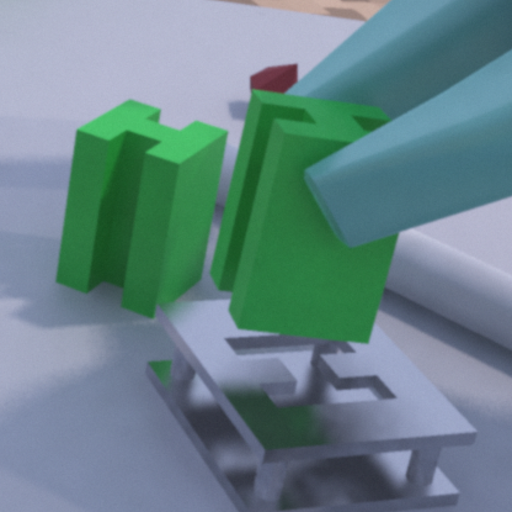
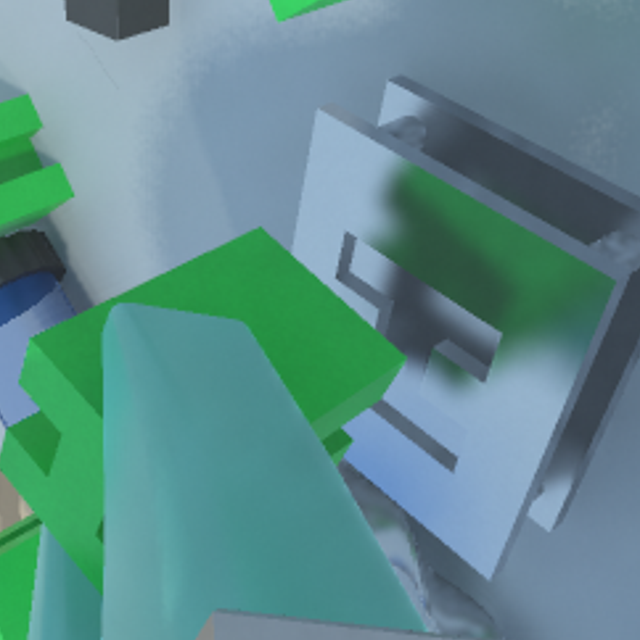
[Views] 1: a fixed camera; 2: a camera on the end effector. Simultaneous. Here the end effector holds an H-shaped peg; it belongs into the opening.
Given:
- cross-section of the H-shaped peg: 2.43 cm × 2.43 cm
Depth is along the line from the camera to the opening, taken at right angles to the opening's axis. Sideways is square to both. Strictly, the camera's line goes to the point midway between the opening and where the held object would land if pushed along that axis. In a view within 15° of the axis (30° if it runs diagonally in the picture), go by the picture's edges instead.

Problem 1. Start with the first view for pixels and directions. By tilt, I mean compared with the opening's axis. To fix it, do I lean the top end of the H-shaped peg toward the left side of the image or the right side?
Left side
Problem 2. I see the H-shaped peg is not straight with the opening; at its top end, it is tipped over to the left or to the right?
It is tipped to the right.
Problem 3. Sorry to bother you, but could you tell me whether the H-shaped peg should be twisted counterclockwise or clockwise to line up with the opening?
Counterclockwise
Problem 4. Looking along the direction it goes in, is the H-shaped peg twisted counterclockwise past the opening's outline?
No.
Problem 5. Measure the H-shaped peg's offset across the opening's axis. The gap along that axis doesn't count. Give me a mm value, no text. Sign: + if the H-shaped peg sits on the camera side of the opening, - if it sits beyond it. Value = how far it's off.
2.3
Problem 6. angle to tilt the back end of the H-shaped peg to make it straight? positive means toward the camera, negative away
+5.4°
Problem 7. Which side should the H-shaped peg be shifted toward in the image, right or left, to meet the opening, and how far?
Right, 6.3 mm
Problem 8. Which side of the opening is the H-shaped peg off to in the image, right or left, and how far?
Left, 6.3 mm
